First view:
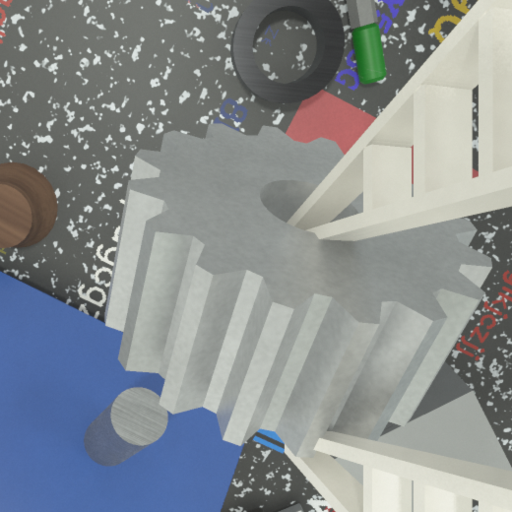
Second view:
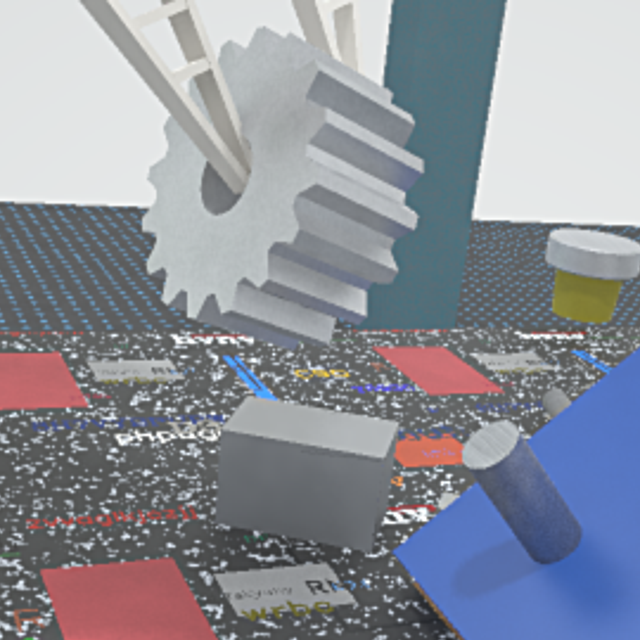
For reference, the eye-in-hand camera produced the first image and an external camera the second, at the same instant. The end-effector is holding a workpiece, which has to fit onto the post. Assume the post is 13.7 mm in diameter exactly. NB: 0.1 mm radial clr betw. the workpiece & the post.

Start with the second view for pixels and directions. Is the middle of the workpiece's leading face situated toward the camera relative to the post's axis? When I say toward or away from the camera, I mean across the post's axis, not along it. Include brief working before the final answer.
The second view: leading end at (322, 217), post at (489, 444)
The first view: leading end at (263, 332), post at (139, 415)
Let g be the gap along the axis, d the offset away from the second view's camera, and s the offset to the right in the second view
s ≈ -2.0 mm
In the second view it looks 51.9 mm out along the axis: 0.81 g + 0.59 d = 51.9
In the first view it looks 2.1 mm across the axis (down is positive): 0.95 d + 0.31 s = 2.1
Solving: g = 62.0 mm, d = 2.9 mm
Answer: no
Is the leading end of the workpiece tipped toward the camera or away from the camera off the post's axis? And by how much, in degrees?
20 degrees away
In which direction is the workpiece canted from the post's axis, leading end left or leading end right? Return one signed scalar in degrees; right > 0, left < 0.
+24
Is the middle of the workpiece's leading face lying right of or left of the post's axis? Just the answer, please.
left
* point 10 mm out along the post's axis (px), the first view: (151, 406)
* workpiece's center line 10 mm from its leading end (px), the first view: (282, 281)
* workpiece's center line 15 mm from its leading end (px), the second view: (260, 189)
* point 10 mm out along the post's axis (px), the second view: (468, 412)
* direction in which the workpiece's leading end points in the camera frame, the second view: [0.70, 0.11, 0.71]
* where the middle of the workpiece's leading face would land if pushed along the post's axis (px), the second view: (477, 443)
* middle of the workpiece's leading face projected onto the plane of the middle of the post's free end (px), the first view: (154, 415)
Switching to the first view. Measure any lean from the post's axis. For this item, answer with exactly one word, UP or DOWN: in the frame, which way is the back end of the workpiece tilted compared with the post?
UP
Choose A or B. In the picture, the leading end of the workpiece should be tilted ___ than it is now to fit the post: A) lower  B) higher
B
